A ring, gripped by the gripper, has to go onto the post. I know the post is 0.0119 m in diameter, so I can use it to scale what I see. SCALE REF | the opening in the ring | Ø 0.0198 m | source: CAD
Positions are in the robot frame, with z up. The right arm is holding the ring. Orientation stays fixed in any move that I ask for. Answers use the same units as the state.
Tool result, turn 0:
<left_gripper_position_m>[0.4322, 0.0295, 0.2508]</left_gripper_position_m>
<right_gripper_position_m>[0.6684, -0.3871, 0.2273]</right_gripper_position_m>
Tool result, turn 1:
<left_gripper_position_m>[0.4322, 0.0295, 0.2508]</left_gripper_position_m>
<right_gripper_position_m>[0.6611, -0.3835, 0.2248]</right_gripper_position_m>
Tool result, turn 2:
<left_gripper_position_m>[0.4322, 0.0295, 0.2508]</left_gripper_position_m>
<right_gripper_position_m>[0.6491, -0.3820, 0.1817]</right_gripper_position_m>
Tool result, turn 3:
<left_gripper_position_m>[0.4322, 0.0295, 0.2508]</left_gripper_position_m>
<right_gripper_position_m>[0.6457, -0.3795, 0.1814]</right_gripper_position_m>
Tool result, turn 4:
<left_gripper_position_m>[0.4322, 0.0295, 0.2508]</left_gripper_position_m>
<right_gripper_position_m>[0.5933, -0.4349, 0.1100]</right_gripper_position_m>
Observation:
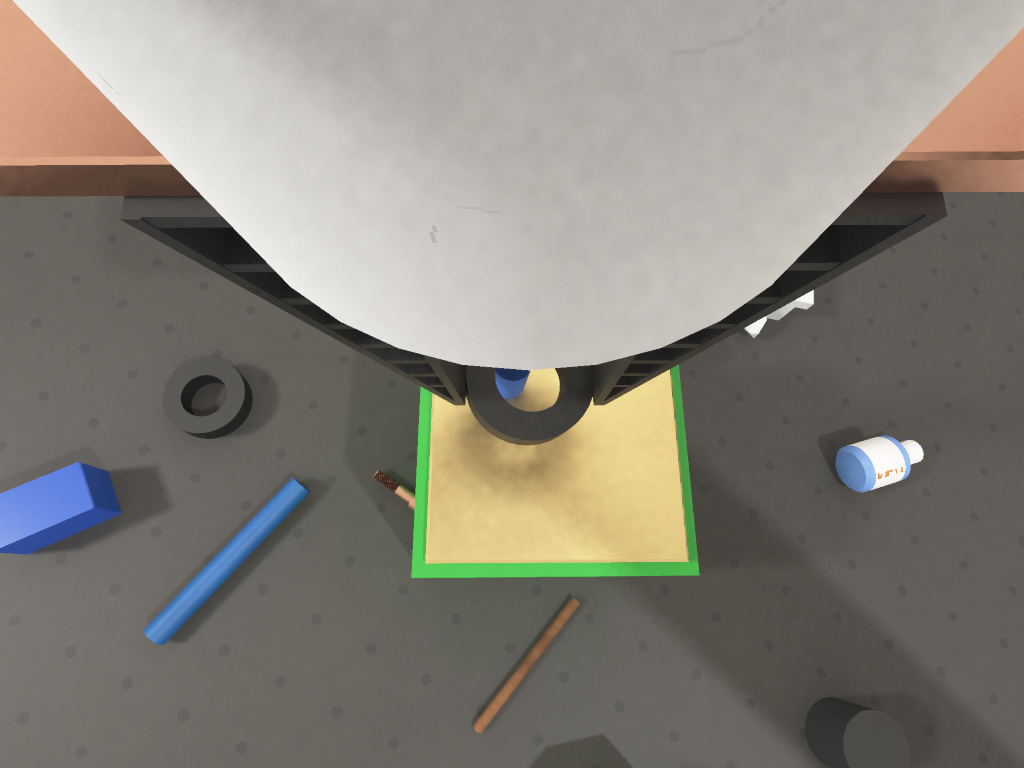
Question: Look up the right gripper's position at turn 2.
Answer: [0.6491, -0.3820, 0.1817]

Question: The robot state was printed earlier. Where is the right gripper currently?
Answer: [0.5933, -0.4349, 0.1100]
